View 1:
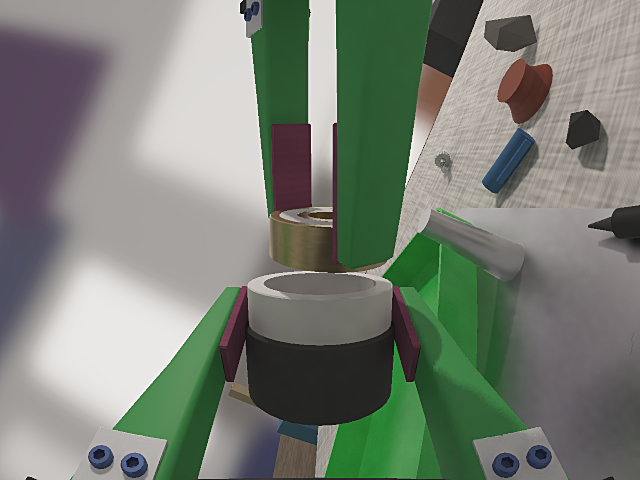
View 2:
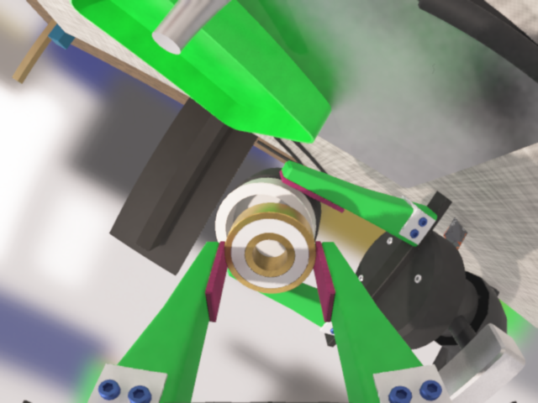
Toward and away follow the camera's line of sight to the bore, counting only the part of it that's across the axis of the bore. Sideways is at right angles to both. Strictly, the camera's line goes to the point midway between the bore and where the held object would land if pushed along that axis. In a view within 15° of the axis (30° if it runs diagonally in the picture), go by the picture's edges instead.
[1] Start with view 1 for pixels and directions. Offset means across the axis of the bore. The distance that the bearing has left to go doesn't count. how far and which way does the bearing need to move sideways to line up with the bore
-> 3.0 mm left

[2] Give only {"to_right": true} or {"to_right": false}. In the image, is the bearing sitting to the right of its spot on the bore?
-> {"to_right": true}

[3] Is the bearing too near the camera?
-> Yes

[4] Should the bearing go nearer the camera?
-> No

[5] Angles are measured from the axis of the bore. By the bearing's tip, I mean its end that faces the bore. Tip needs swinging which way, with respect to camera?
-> Toward the camera.

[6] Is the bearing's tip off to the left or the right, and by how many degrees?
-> The left, 2.1°
